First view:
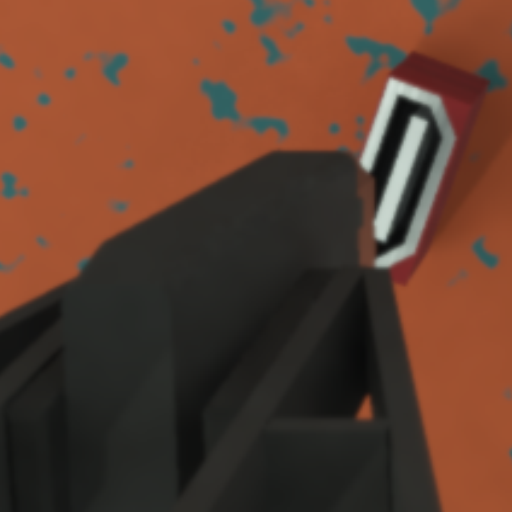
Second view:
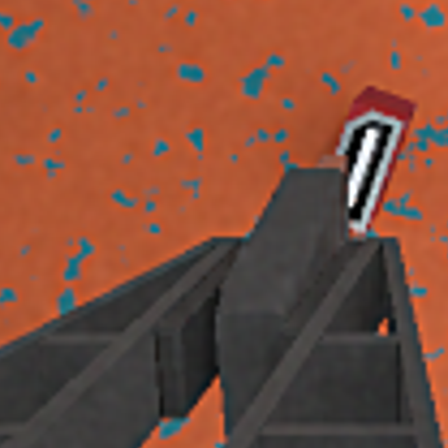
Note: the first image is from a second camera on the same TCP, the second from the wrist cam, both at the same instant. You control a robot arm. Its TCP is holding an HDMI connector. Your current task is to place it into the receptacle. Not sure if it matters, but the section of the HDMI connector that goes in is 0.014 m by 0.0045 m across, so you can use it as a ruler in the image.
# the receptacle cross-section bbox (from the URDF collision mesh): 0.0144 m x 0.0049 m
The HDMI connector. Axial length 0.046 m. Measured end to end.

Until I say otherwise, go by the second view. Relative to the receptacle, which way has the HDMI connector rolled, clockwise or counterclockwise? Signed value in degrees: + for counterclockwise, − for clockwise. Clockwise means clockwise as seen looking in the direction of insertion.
21
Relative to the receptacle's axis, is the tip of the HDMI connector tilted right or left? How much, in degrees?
Left, 3°
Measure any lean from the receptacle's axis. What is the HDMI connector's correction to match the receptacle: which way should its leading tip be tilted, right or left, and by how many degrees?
Right, 3 degrees
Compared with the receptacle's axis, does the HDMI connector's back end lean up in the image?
No
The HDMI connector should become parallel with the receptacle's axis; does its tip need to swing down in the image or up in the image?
Down
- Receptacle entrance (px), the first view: (396, 181)
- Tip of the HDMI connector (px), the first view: (346, 241)
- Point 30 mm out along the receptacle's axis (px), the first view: (317, 278)
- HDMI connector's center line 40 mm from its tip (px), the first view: (158, 386)
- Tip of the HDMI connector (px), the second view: (330, 211)
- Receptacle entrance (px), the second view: (359, 169)
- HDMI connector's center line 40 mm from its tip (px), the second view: (268, 360)
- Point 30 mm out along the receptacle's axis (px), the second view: (311, 238)
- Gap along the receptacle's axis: 19.7 mm
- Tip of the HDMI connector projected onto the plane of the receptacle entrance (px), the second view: (359, 169)
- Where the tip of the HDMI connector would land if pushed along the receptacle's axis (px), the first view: (395, 181)
